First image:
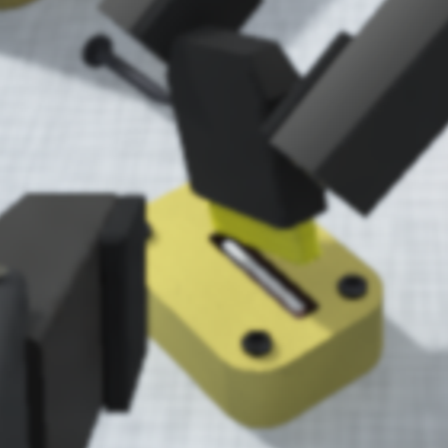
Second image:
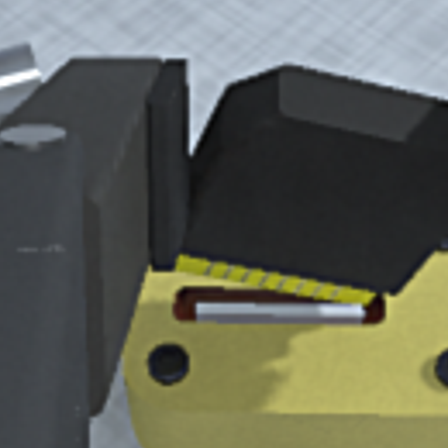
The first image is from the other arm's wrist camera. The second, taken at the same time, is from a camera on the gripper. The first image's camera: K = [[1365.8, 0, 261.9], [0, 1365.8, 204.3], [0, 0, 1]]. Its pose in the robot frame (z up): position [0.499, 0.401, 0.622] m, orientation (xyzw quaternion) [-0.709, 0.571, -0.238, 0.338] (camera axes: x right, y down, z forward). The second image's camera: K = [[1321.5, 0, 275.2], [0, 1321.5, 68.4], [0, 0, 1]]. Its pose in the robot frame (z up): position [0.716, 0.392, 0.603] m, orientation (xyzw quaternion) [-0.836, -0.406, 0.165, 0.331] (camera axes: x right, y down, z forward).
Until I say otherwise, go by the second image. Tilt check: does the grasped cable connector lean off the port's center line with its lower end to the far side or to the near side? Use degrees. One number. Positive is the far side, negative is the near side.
6

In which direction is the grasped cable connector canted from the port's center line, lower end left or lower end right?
Left

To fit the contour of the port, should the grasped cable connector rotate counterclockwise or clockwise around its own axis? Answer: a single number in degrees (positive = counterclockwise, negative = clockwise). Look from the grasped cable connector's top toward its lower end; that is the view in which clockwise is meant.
-1

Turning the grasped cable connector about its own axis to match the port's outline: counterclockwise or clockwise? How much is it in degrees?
1° clockwise
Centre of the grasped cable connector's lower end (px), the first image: x=265, y=241
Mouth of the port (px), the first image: x=261, y=271
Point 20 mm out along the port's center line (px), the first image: x=255, y=173
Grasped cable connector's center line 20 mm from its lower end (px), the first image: x=241, y=120
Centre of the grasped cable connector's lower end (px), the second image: x=267, y=271
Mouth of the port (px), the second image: x=279, y=305
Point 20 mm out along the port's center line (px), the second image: x=278, y=200
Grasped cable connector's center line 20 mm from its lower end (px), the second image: x=329, y=178
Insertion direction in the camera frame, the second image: [0.01, 0.69, 0.73]
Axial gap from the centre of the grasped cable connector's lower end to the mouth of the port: 7 mm
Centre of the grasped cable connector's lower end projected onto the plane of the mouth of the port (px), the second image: x=268, y=306
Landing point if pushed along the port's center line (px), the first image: x=267, y=275
